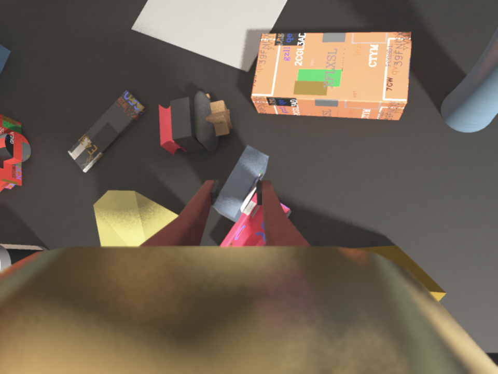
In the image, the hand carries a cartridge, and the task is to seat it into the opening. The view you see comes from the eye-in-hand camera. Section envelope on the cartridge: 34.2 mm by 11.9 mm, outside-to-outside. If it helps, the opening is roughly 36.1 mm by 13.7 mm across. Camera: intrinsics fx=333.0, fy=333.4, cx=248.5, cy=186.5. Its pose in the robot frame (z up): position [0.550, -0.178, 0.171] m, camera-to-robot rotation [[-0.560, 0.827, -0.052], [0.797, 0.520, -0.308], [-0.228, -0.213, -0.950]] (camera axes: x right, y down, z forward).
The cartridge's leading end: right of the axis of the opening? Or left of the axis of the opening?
left
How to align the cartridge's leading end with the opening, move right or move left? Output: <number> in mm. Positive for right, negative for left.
+5
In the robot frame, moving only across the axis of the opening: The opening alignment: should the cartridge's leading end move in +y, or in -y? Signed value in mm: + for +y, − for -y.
+17
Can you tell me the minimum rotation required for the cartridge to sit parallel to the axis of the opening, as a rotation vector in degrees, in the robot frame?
[12, 5, 0]
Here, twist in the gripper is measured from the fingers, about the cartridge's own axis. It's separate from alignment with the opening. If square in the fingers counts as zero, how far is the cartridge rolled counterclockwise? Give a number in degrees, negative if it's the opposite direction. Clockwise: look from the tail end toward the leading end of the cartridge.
-29
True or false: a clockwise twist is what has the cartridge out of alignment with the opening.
False
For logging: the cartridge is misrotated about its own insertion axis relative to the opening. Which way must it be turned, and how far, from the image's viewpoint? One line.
clockwise 6 degrees
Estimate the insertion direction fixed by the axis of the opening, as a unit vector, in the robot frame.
[0.00, 0.00, -1.00]
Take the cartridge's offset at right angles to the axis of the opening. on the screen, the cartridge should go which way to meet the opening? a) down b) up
a
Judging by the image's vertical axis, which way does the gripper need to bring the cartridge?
Down
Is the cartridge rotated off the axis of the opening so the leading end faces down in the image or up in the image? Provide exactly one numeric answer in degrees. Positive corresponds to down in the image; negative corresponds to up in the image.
-3
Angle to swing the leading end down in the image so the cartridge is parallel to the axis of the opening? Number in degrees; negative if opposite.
+3
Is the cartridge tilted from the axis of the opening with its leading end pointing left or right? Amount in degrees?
left, 13°
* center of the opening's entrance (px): (252,229)
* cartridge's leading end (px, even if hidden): (242,192)
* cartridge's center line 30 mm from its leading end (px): (241,183)
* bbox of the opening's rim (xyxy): [225, 197, 279, 263]
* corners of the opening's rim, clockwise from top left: (259,197), (279,210), (243,263), (225,249)
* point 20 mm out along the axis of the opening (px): (243,226)
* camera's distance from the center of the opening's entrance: 19.4 cm
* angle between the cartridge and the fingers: 26°
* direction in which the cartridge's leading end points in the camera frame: [0.00, 0.17, 0.99]
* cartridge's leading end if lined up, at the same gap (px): (251,229)
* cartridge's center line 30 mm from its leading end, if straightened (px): (227,180)
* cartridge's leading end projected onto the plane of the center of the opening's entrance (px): (243,193)
